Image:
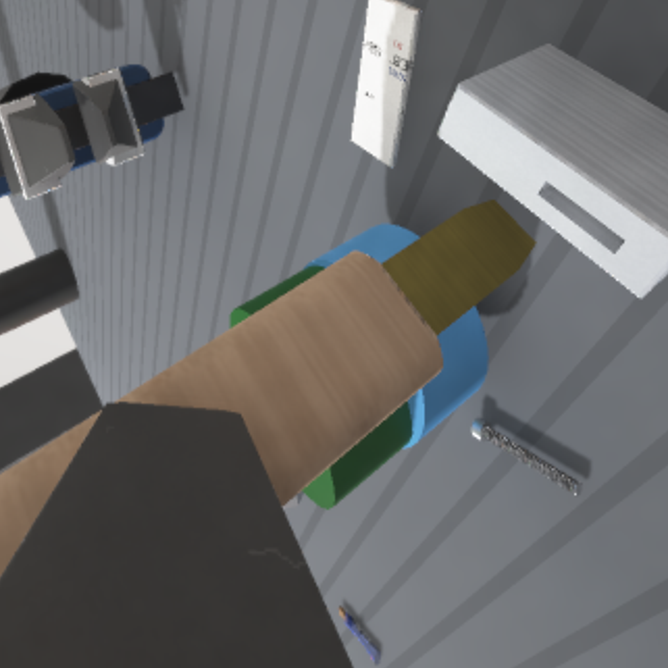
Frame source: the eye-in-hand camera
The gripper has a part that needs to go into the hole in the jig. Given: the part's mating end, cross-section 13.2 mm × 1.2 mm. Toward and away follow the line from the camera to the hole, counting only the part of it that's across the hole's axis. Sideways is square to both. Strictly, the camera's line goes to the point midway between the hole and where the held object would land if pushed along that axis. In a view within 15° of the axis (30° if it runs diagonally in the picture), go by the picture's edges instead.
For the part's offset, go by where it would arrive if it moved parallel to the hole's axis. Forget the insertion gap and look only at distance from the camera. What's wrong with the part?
Too far from the camera.
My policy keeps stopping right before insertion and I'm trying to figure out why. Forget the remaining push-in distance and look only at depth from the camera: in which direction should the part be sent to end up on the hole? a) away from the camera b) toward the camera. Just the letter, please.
b
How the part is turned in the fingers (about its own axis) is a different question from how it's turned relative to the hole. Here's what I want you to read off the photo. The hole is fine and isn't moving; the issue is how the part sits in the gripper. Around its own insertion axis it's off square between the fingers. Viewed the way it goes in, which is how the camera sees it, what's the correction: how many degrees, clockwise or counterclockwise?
11 degrees counterclockwise
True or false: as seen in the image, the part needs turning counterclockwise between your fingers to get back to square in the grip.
True
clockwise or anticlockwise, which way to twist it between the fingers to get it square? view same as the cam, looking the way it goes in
anticlockwise
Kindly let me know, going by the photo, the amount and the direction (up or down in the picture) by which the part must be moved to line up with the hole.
Down, 5.5 mm
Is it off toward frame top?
Yes
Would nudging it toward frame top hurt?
Yes
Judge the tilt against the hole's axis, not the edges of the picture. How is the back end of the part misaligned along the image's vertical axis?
Tilted down
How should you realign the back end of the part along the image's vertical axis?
Tilt it up
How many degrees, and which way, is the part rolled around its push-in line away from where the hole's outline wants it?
11° clockwise.
